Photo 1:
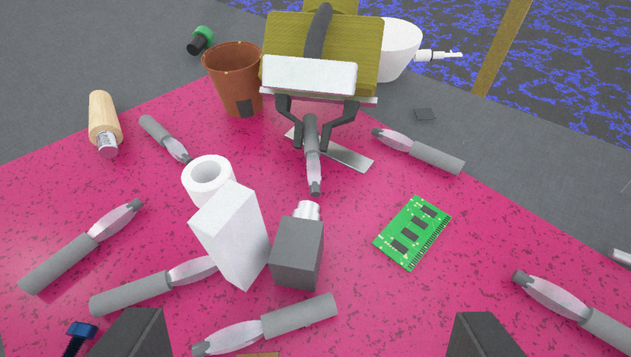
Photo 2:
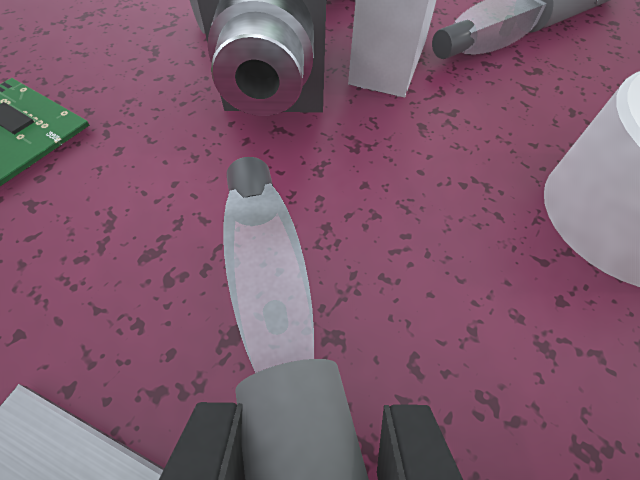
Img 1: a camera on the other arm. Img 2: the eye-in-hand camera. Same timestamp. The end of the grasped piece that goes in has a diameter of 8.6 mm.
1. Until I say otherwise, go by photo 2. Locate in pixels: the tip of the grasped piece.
(247, 172)
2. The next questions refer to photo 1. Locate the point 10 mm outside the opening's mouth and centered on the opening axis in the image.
(311, 196)
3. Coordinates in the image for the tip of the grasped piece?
(315, 194)
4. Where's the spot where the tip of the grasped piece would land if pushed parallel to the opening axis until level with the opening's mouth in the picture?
(311, 213)
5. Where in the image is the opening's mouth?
(309, 207)
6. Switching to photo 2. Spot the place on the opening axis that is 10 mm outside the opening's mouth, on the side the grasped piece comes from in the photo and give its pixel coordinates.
(252, 112)
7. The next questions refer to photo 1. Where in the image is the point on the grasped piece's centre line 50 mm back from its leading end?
(311, 147)
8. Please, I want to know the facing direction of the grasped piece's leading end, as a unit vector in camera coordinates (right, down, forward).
[0.06, 0.81, -0.58]
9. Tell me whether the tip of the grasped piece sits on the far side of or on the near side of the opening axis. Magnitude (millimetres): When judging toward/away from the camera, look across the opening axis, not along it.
Far side, 7.9 mm
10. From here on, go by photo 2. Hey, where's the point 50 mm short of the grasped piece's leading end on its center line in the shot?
(301, 447)
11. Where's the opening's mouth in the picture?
(257, 80)
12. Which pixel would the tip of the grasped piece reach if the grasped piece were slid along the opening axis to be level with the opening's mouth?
(256, 112)
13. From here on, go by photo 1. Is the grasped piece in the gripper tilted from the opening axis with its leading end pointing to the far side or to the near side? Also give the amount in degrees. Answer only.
Far side, 1.3°
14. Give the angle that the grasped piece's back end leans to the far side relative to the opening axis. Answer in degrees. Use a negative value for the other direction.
-1.3
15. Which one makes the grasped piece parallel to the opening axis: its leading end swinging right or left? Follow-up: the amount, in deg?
Left, 14.9°
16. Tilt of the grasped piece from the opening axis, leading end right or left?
Right
